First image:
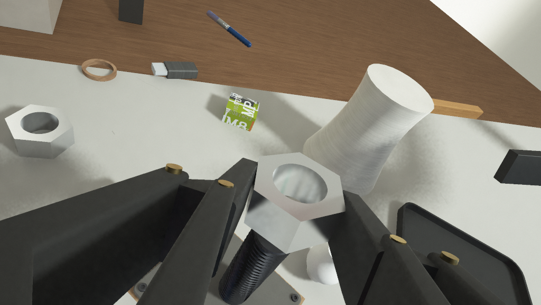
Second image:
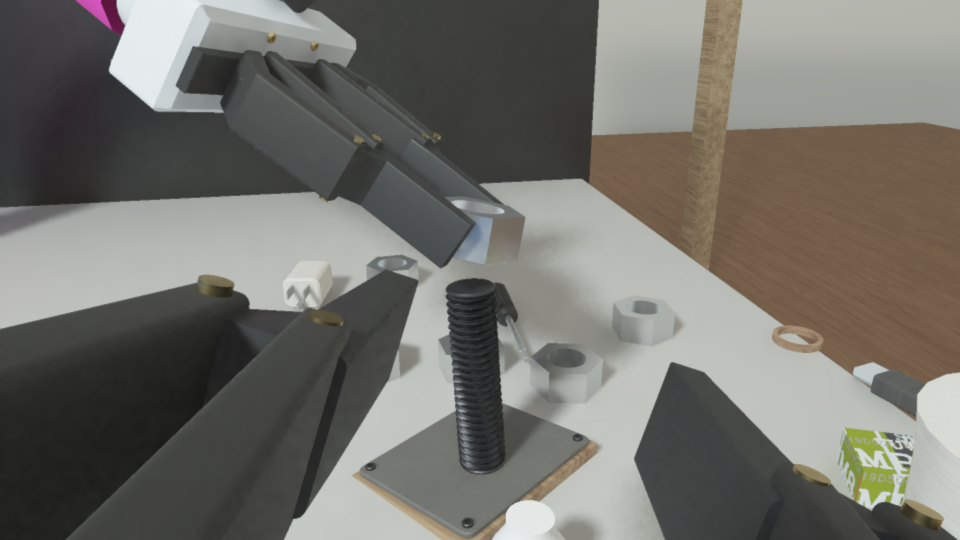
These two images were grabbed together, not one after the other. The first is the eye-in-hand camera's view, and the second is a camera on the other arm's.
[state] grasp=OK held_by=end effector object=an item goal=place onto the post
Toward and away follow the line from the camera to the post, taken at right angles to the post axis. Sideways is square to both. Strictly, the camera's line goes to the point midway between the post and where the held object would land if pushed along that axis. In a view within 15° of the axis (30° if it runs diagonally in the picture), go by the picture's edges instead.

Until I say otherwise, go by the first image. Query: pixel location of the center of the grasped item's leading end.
(287, 214)
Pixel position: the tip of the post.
(276, 231)
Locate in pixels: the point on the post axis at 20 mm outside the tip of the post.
(290, 213)
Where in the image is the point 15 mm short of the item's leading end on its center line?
(296, 191)
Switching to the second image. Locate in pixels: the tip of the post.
(470, 285)
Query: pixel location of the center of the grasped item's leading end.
(470, 250)
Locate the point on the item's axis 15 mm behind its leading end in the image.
(475, 218)
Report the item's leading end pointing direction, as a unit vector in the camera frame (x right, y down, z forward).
[-0.16, 0.95, 0.27]
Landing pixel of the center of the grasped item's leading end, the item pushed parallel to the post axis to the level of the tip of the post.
(472, 285)
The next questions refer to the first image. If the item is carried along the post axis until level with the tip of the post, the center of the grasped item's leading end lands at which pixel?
(275, 229)
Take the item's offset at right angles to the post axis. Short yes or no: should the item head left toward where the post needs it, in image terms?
No
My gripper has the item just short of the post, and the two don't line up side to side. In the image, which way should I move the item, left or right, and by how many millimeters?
Right, 1.1 mm
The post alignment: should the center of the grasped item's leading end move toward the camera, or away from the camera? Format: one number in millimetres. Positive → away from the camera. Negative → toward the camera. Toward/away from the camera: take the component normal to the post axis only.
-0.6
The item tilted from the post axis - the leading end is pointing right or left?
Right
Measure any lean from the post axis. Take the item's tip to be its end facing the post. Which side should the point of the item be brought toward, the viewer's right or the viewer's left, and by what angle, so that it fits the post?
The viewer's left, 10°
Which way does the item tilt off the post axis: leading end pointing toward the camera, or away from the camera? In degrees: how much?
Toward, 9°
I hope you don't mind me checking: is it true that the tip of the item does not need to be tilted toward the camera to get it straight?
Yes
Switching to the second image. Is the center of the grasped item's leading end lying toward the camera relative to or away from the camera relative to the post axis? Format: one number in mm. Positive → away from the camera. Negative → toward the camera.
+0.5
